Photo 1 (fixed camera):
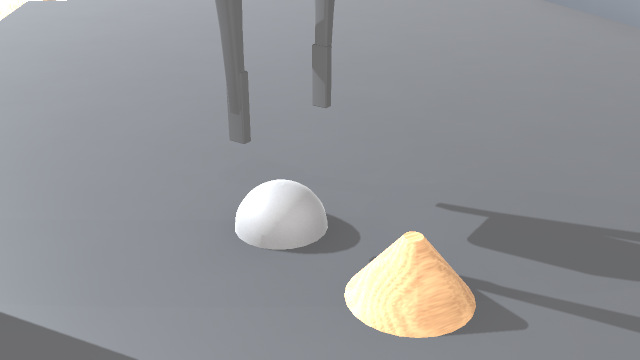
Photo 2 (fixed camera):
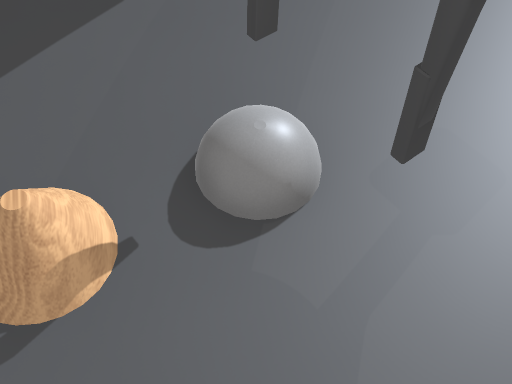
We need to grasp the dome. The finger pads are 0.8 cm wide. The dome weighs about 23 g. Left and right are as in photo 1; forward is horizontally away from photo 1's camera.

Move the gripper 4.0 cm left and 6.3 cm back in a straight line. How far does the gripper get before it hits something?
All the way
